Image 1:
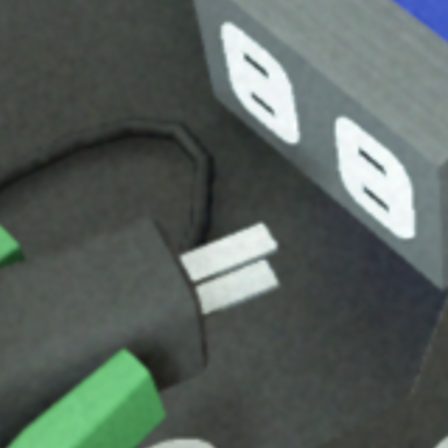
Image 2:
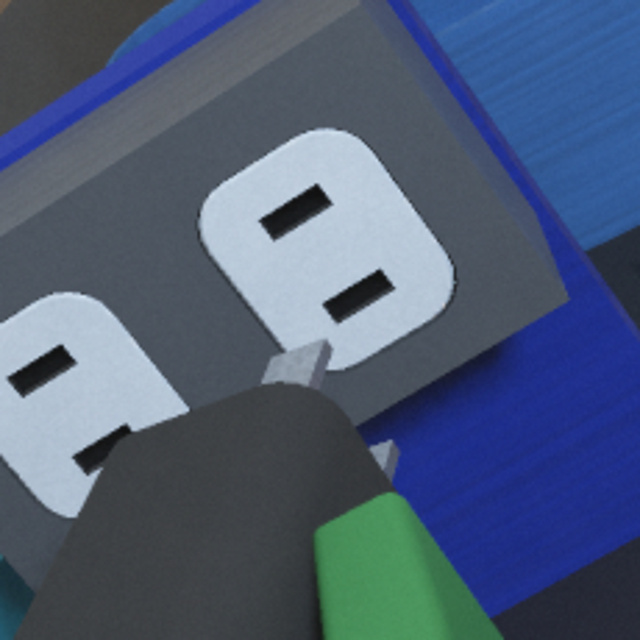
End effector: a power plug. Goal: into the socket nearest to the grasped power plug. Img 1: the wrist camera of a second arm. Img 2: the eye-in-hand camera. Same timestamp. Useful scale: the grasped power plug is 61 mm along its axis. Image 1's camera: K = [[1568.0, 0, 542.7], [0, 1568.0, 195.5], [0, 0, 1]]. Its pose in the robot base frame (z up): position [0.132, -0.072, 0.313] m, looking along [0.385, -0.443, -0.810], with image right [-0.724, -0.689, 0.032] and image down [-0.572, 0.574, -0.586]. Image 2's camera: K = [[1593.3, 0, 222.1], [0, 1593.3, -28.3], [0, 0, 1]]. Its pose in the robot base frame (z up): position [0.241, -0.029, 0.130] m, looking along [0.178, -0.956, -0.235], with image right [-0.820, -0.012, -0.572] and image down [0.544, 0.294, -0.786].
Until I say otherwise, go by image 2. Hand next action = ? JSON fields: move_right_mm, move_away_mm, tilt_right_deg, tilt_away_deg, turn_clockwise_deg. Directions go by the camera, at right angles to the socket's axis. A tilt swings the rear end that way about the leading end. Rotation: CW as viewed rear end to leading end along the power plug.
{"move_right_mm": 0.7, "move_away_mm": -2.7, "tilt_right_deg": 16, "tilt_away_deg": -4, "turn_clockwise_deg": -3}
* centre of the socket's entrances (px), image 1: (373, 180)
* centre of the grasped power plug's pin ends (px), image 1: (272, 255)
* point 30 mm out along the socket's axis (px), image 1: (260, 268)
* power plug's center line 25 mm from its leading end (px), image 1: (151, 304)
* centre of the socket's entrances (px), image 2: (327, 254)
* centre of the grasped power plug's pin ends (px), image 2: (336, 402)
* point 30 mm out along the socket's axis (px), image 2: (343, 402)
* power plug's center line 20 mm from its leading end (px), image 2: (288, 544)
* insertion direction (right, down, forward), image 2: [0.01, -0.29, 0.96]
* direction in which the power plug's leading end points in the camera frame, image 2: [0.27, -0.37, 0.89]
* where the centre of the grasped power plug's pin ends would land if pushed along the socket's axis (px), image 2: (323, 277)
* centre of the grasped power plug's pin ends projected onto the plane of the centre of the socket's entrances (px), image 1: (368, 181)
